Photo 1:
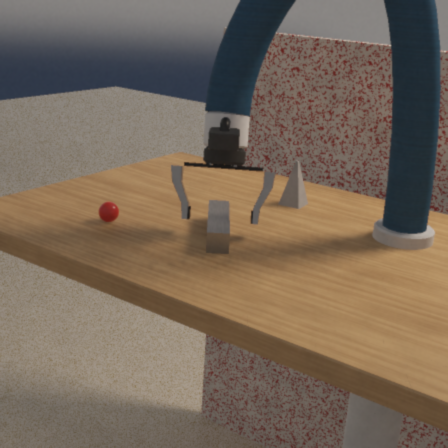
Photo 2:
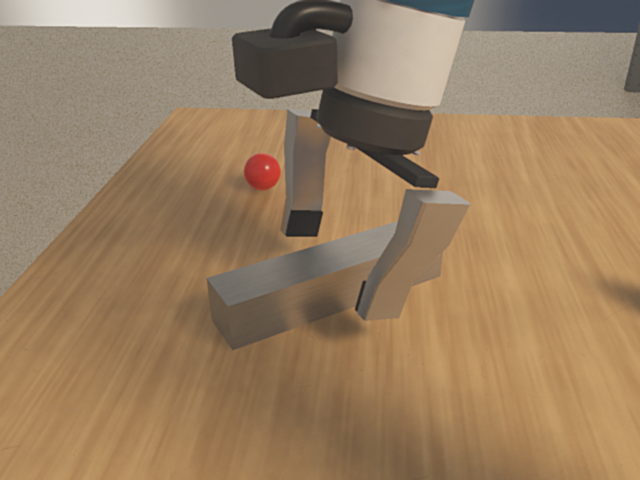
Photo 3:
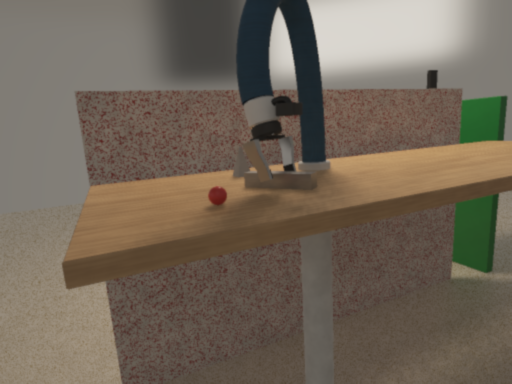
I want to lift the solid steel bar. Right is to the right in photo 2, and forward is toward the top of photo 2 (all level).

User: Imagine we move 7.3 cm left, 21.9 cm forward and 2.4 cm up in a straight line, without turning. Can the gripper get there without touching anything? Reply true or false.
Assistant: false
